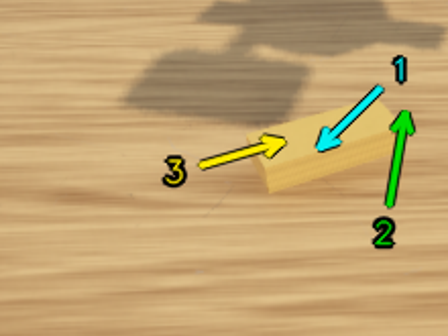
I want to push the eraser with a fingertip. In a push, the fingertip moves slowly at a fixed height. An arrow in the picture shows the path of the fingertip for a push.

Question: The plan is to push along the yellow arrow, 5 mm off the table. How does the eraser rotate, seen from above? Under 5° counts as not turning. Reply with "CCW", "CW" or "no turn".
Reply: CW
